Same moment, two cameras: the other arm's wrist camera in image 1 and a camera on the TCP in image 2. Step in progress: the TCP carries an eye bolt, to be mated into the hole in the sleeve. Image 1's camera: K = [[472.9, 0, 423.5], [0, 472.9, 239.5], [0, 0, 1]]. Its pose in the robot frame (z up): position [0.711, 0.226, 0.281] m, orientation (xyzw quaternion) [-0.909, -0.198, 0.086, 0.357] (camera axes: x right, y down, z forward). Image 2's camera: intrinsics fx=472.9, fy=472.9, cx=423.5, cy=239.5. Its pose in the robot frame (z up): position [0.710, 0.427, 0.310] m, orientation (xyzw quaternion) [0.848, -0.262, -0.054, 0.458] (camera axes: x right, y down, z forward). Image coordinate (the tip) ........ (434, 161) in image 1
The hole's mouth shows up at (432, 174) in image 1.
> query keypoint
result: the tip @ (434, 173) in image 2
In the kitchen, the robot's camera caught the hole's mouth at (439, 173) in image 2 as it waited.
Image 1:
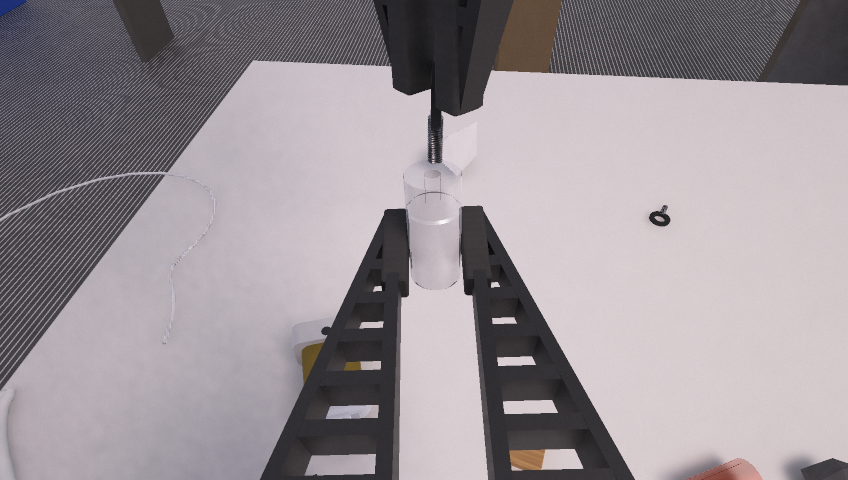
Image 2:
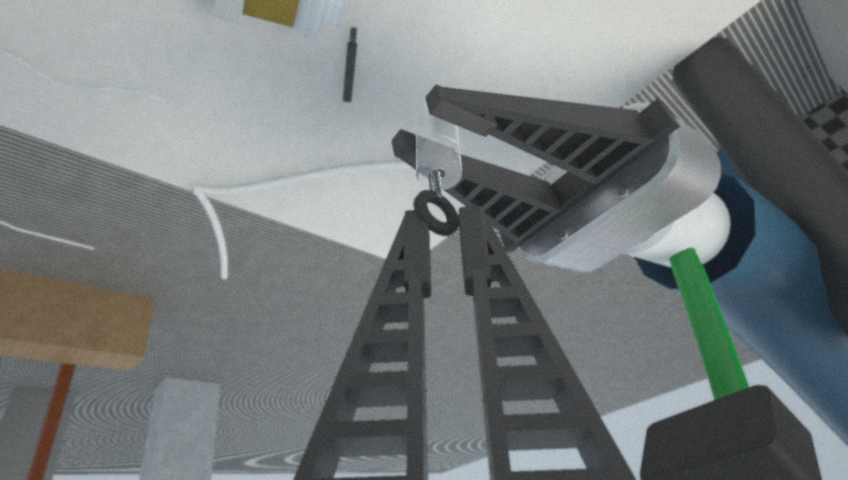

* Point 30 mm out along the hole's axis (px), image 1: (428, 58)
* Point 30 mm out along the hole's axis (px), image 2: (442, 243)
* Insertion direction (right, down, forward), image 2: [-0.02, -0.78, 0.63]
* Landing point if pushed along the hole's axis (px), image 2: (433, 169)
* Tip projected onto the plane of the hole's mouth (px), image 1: (435, 168)

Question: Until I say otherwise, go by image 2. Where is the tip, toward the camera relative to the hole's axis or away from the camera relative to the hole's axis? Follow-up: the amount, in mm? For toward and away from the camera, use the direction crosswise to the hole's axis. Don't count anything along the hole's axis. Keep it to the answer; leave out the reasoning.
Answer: Toward, 2.3 mm

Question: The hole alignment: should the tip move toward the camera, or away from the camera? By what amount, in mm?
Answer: Away, 2.3 mm

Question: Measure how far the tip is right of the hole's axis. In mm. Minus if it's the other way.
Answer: -1.6

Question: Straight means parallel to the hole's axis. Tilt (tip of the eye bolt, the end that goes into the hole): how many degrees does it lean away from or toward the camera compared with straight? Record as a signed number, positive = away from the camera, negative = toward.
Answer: 2°

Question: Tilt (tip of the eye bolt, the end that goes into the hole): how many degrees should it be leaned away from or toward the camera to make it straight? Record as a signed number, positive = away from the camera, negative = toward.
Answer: -2°

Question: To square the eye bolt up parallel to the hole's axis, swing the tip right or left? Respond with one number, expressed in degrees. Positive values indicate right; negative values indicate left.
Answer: 1

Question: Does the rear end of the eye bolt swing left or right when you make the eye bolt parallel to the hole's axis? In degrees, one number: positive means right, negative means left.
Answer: -1
